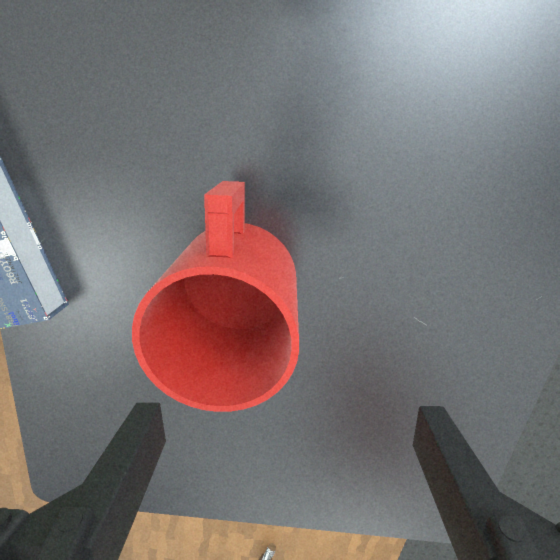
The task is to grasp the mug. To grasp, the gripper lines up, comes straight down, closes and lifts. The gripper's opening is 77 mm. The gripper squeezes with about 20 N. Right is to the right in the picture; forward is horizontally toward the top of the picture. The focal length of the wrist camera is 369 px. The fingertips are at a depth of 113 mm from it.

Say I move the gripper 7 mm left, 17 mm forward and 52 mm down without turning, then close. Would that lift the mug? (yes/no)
no

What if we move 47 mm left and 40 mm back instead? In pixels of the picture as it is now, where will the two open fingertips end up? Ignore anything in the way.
[43, 509] and [262, 513]

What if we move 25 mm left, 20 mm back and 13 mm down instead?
[113, 439] and [326, 442]

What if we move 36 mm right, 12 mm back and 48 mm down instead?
[283, 365] and [461, 367]

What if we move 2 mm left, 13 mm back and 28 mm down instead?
[185, 396] and [384, 398]

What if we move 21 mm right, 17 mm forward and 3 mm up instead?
[227, 382] and [504, 385]

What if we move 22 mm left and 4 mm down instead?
[100, 411] and [342, 415]

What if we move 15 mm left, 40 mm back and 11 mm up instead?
[122, 544] and [362, 550]
